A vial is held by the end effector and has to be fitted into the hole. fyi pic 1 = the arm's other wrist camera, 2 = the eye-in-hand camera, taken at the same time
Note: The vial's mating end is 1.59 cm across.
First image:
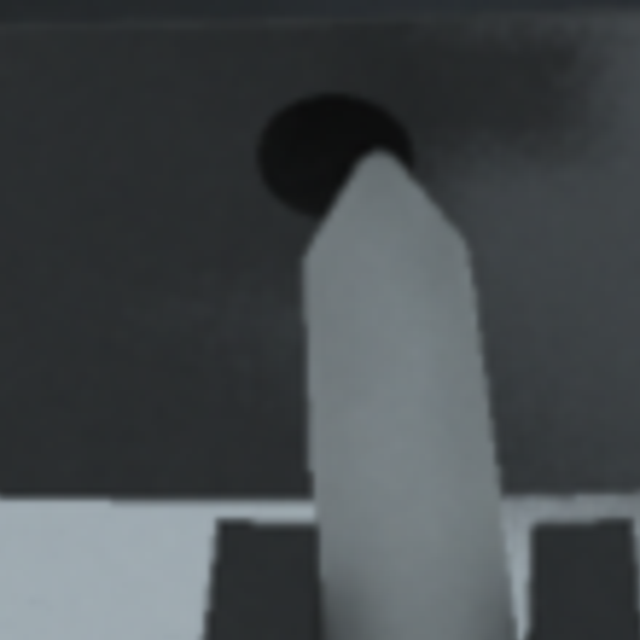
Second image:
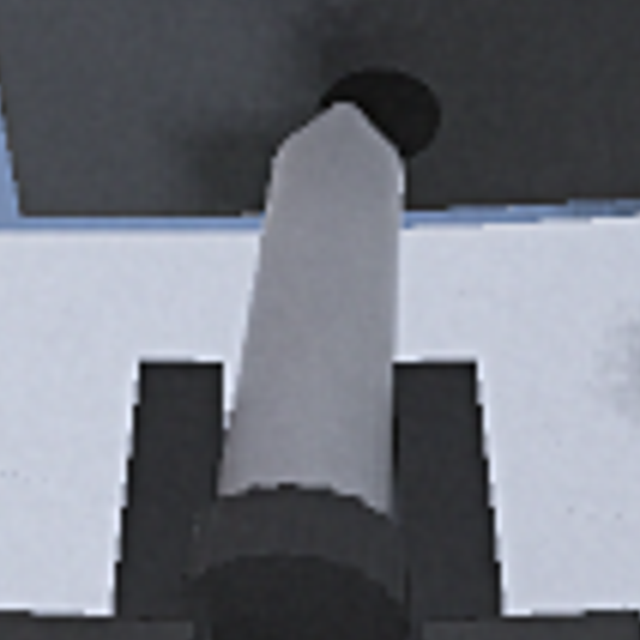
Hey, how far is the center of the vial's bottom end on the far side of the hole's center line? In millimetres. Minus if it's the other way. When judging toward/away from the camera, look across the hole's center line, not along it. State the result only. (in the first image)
1

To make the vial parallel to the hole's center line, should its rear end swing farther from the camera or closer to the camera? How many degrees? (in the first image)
6 deg closer

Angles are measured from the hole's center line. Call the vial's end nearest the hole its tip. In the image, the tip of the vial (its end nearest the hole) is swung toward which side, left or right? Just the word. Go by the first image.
left

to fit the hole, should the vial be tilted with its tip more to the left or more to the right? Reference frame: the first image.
right

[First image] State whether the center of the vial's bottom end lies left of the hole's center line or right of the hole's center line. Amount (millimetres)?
5 mm right
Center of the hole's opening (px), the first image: (335, 159)
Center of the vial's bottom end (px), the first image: (379, 168)
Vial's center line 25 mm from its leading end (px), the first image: (393, 347)
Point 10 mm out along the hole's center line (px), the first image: (331, 218)
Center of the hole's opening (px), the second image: (378, 119)
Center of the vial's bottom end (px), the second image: (344, 115)
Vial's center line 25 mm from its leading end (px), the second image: (332, 227)
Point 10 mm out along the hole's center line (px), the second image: (381, 167)
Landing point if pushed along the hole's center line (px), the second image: (344, 113)
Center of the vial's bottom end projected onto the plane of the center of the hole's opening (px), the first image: (379, 166)
